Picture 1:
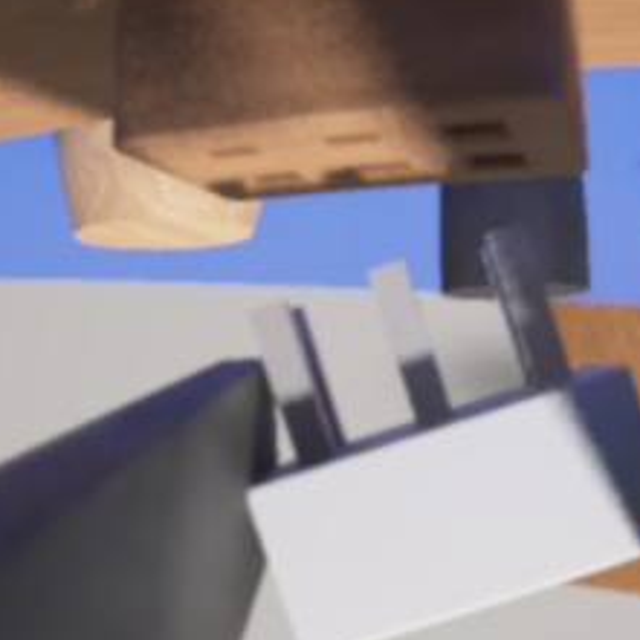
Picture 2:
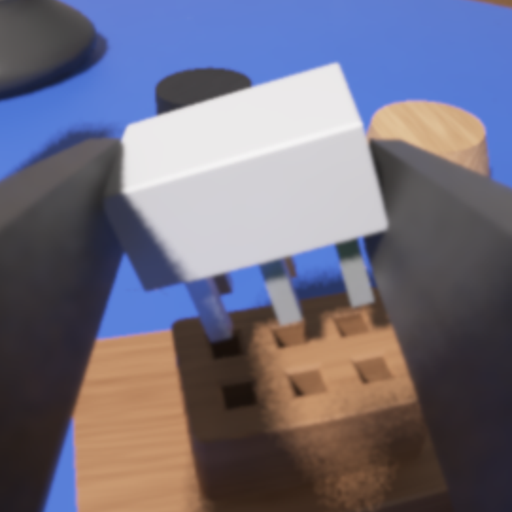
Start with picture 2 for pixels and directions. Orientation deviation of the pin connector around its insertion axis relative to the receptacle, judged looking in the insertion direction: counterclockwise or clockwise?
clockwise
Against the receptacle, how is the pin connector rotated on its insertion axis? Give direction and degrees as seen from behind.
Clockwise 11°
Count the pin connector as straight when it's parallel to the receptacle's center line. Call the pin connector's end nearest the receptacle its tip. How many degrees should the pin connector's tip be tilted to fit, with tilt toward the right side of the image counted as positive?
-16°
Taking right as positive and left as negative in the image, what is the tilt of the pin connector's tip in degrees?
16°
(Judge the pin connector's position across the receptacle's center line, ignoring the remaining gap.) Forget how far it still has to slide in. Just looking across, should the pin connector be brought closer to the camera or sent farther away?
closer
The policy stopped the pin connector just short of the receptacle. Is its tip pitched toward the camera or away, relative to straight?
Its tip is pitched toward the camera.
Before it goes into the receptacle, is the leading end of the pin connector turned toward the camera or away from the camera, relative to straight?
toward
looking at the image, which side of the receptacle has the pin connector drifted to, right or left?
left
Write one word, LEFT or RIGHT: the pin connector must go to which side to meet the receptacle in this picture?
RIGHT
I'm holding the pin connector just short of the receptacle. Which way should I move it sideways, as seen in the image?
Right.
